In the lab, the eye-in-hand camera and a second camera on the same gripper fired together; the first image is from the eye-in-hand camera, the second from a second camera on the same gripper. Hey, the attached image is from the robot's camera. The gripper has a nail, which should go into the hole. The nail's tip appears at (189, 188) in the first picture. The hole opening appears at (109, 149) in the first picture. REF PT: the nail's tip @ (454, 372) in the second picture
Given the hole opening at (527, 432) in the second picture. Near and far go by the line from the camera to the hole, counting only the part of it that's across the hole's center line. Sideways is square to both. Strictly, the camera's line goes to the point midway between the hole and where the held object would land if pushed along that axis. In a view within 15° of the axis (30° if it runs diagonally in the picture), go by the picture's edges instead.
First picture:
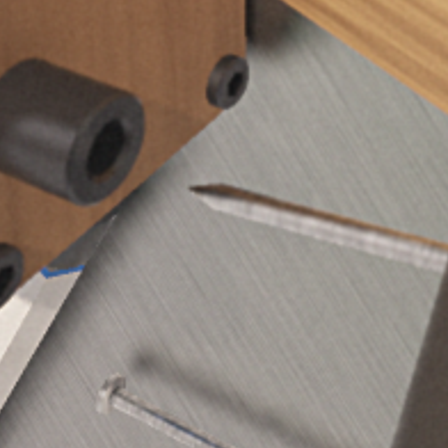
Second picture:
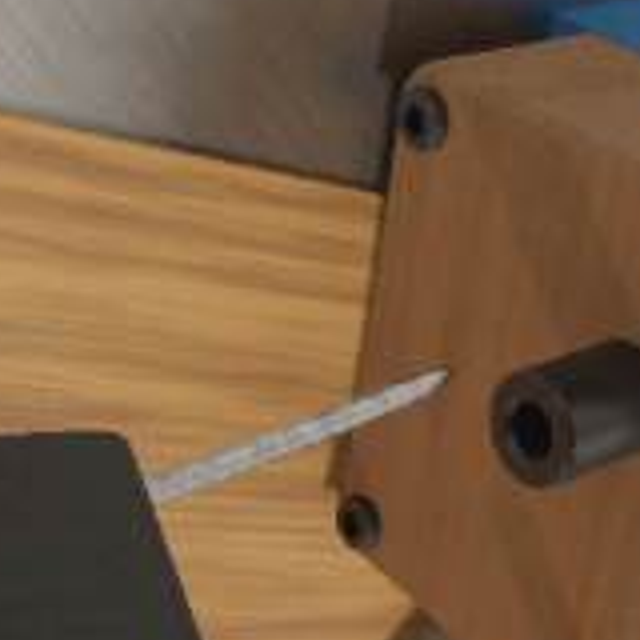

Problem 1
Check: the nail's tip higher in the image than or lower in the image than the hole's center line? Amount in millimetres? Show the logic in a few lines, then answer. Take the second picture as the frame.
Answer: Tip at (454, 372), hole at (527, 432)
Gap along the axis ≈ 5.5 mm
Pushed straight in, it lands at (505, 356)
Its miss has a component of 79.0 px toward the top of the picture
Scale that way ≈ 11.92 px/mm
Offset = 79.0 / 11.92 = 6.6 mm
=> 6.6 mm higher

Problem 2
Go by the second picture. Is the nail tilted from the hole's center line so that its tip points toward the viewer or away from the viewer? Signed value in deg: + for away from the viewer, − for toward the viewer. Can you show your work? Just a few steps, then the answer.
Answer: If it were straight, the nail would be seen about 53° from end-on
It's seen about 57° from end-on
Its back end leans 57 - 53 = 4° away from the viewer, so its tip points toward the viewer
=> -4
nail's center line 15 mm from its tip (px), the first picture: (323, 224)
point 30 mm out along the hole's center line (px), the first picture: (392, 261)
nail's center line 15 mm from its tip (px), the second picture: (299, 435)
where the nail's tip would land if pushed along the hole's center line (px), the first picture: (143, 169)
